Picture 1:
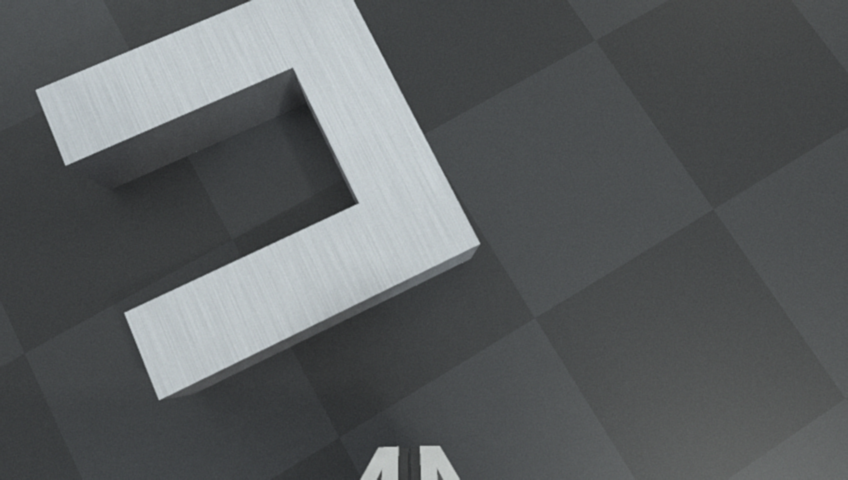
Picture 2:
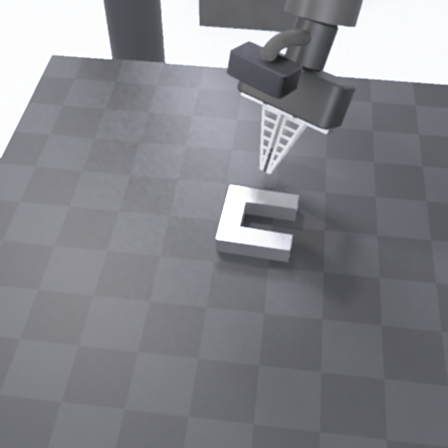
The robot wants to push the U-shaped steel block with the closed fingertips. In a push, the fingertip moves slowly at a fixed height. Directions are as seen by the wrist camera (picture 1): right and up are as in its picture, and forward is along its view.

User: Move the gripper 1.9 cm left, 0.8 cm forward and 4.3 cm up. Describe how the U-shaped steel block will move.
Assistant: It slides along with almost no turn.

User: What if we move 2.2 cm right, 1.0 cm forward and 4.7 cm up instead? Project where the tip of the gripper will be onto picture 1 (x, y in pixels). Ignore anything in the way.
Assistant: (514, 217)
